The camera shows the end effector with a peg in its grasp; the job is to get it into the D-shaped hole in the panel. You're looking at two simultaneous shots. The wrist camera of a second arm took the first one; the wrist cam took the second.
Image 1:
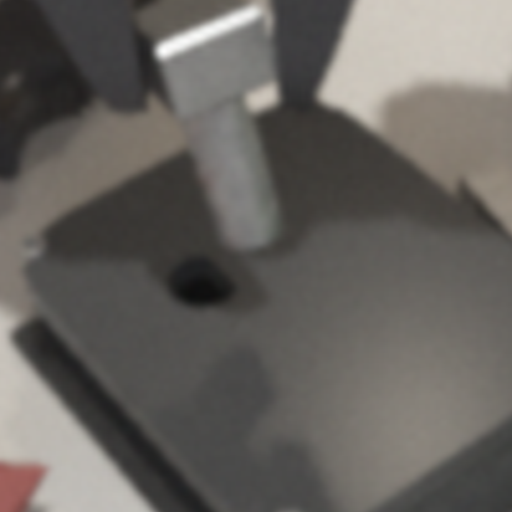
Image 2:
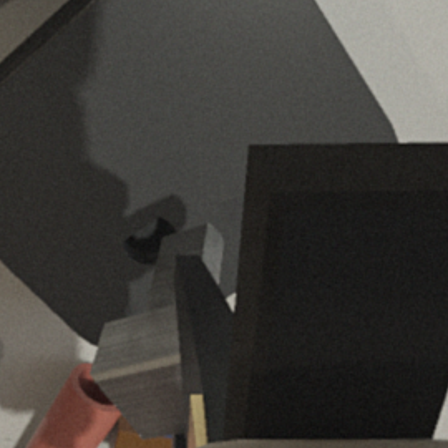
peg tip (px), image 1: x=254, y=230
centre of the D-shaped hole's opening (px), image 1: x=203, y=280
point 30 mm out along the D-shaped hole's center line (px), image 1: x=186, y=167
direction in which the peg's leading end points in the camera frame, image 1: [0.24, 0.74, 0.63]
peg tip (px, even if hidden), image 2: x=193, y=240
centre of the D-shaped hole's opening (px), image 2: x=150, y=241
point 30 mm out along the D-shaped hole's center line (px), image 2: x=154, y=306
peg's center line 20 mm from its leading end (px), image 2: x=181, y=302
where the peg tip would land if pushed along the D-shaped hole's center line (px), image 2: x=185, y=198
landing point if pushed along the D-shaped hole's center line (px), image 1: x=262, y=312
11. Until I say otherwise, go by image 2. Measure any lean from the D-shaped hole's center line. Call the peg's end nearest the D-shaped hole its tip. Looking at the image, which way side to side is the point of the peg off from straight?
Right
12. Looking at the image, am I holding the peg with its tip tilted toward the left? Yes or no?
No
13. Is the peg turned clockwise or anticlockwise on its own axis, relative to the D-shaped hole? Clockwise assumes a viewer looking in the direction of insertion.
clockwise
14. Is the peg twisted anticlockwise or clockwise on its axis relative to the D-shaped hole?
clockwise
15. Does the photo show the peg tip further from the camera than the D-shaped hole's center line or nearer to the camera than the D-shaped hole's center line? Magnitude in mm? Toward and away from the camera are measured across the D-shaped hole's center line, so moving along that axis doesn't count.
10.8 mm nearer
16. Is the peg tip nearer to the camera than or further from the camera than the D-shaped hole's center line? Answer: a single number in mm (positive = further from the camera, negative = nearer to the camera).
-10.8
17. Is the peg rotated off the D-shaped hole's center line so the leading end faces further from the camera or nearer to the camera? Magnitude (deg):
9 deg nearer
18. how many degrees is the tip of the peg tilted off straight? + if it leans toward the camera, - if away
+9°
